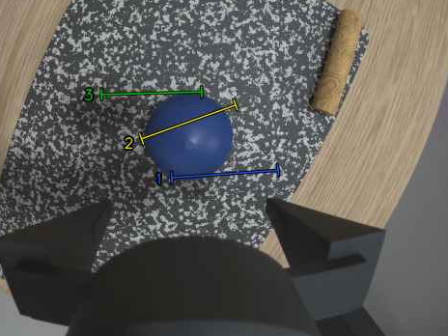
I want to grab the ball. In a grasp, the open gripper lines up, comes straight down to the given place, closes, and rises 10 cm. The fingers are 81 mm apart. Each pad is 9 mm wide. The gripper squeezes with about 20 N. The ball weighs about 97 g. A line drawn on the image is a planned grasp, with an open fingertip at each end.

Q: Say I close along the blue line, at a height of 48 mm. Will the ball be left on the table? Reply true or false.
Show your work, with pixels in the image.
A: Open fingertips: (171, 177) and (278, 170)
Way in: a finger hits the ball at (170, 174).
Answer: true
